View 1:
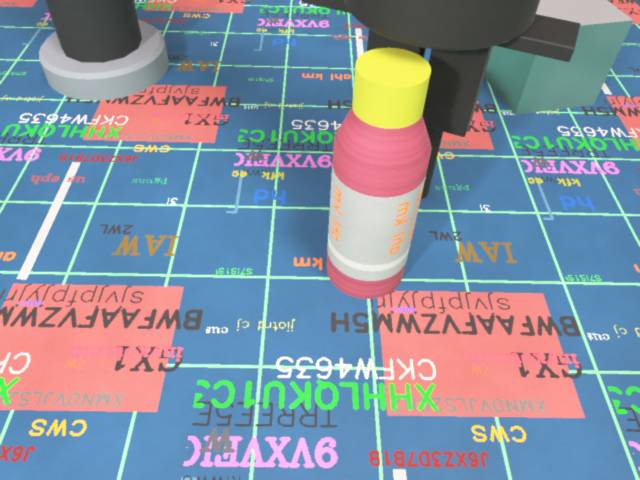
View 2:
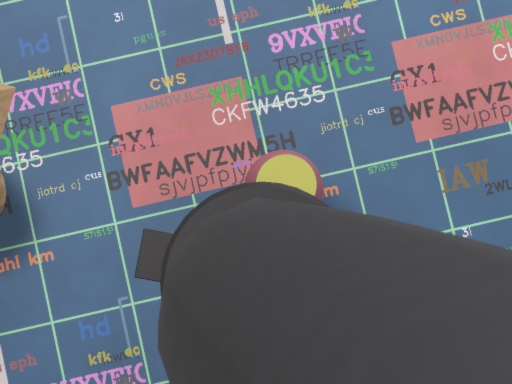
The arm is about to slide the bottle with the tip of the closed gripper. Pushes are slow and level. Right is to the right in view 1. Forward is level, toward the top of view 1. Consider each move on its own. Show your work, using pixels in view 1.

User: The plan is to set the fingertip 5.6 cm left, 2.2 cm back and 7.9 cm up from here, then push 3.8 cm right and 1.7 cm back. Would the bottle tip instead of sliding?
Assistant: Center of mass: (374, 195)
Path: (300, 79) to (397, 105)
The push is 10.3 cm up, and the edge of the base is 2.0 cm past the center of mass.
Tipping takes table friction over about 0.2, and most tables have more.
Answer: Yes

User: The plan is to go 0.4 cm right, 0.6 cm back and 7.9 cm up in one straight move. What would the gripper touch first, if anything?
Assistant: Path of the gripper's tip: (402, 187) to (437, 61)
Height above the table: 2.4 cm to 10.3 cm
Nothing is in the way.
Answer: Nothing
